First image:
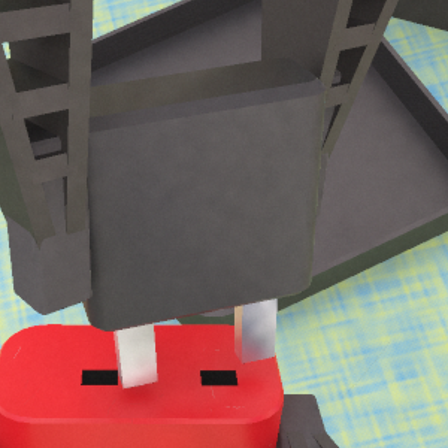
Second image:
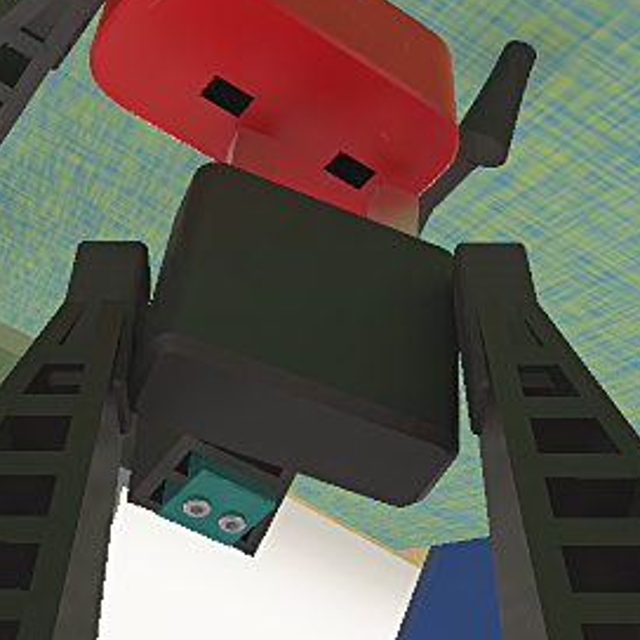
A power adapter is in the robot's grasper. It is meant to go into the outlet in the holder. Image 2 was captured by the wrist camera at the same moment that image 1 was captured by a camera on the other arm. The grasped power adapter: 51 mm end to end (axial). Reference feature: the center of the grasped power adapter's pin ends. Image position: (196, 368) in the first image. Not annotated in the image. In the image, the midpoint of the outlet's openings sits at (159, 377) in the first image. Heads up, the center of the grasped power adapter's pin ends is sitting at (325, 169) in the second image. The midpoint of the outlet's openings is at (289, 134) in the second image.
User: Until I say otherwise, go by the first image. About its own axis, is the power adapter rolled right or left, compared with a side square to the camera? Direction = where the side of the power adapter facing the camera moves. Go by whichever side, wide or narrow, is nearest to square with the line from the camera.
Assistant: Right
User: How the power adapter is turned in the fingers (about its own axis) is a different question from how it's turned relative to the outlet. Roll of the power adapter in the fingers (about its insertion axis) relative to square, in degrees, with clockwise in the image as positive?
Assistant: 22°
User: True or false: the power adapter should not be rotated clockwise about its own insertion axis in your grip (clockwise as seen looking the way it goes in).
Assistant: True
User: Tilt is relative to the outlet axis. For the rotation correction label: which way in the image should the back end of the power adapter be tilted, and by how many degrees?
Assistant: Right, 4°
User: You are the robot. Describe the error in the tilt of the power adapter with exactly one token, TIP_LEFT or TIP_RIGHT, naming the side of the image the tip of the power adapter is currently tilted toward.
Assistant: TIP_RIGHT
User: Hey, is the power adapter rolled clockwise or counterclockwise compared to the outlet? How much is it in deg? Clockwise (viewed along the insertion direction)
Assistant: Counterclockwise, 14°
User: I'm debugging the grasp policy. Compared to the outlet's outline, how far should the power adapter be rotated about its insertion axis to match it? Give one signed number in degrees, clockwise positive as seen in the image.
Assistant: 14°
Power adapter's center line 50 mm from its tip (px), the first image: (188, 94)
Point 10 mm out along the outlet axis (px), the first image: (160, 334)
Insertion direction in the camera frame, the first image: [0.00, 0.77, 0.63]
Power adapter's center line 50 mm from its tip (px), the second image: (292, 425)
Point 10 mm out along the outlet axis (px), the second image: (286, 178)
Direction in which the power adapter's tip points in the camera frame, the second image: [0.10, -0.62, 0.78]
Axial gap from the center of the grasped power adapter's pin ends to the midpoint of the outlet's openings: 0.003 m
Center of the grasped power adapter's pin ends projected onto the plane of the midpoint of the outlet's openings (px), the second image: (325, 158)
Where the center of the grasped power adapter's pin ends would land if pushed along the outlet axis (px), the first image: (196, 378)
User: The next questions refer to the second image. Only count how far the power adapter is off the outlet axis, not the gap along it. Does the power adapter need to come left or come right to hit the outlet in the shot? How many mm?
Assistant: Left, 5 mm
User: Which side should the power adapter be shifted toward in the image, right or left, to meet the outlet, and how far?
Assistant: Left, 5 mm
